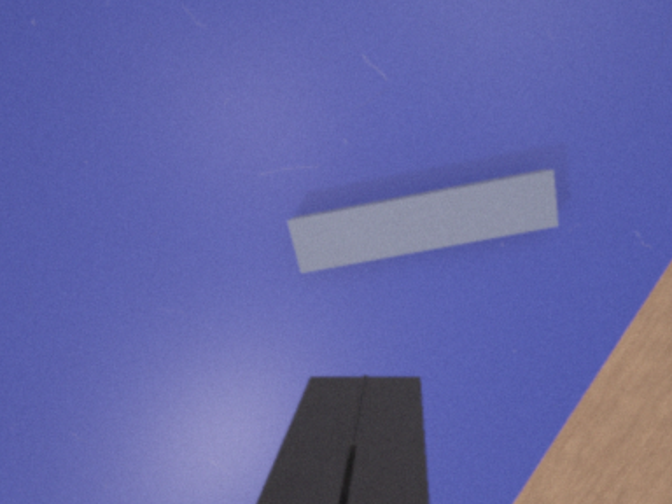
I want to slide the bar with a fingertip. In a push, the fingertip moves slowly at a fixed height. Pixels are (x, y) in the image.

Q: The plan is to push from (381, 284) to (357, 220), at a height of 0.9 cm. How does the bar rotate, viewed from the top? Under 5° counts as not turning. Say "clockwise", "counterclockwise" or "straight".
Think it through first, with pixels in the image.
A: In the image, it goes mostly up.
The center of mass is at (422, 221).
The push's line passes left of the center of mass.
Pushing up, left of the center of mass, turns it clockwise.
Answer: clockwise
